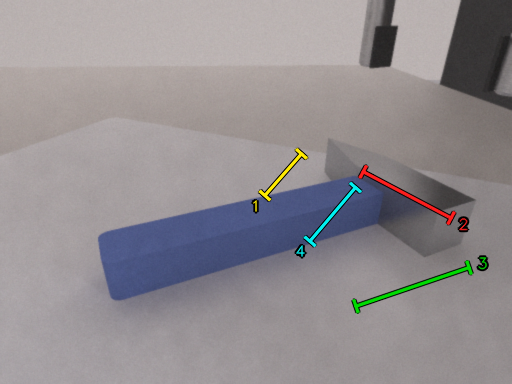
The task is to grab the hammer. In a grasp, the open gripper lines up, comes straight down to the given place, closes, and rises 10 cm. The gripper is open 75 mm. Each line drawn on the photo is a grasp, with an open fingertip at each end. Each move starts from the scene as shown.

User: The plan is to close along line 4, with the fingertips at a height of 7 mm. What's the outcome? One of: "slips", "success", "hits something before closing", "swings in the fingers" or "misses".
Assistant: hits something before closing

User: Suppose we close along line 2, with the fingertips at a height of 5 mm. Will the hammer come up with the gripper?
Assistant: No.
